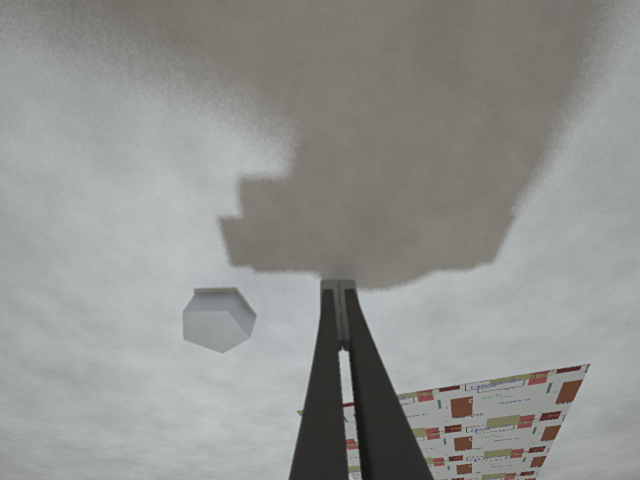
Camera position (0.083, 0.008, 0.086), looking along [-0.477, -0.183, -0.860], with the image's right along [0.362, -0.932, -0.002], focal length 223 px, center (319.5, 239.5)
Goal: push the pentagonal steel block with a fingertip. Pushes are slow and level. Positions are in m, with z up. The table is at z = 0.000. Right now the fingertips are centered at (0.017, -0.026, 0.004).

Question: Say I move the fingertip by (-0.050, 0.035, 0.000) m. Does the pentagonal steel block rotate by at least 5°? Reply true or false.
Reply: true
